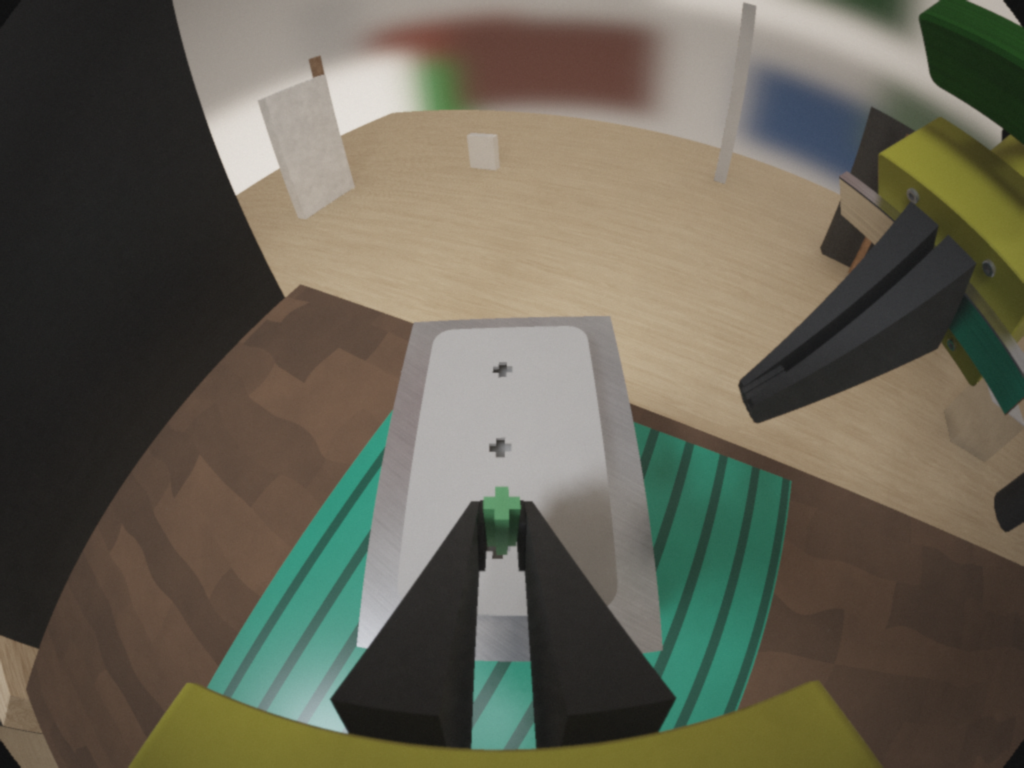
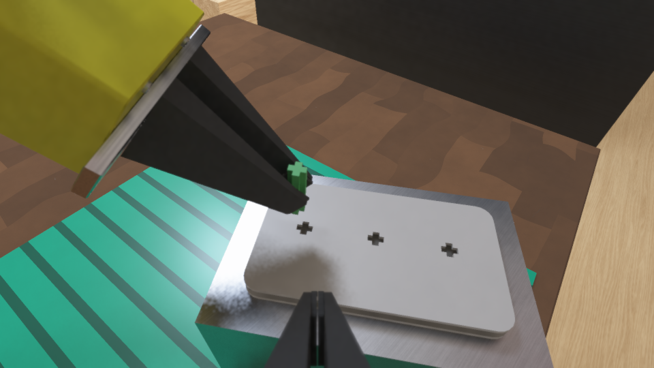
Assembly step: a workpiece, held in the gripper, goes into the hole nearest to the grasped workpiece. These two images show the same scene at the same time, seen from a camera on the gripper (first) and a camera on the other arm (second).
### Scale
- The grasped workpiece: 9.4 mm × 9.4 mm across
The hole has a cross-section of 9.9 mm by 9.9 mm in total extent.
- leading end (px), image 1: [501, 541]
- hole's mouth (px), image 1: [497, 546]
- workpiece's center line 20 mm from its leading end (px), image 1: [501, 520]
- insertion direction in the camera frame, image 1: [0.05, 0.61, 0.79]
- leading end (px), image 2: [296, 207]
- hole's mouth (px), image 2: [304, 227]
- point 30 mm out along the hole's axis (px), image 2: [303, 195]
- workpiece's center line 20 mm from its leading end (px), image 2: [297, 185]
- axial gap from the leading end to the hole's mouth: 22.3 mm
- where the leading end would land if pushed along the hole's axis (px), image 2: [297, 231]
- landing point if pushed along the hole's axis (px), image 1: [506, 555]

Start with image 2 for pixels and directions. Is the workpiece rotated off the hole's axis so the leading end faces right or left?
left

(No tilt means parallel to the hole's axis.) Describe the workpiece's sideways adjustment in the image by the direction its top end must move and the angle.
Left, 2°

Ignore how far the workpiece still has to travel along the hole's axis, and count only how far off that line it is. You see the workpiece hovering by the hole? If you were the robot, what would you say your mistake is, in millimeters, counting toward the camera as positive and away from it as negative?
+2.3 mm

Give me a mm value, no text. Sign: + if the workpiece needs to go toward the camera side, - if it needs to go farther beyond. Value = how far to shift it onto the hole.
-2.3

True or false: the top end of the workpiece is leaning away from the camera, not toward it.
False

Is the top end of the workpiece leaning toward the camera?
Yes

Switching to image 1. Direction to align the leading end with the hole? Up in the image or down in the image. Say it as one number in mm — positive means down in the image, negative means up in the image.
-3.6
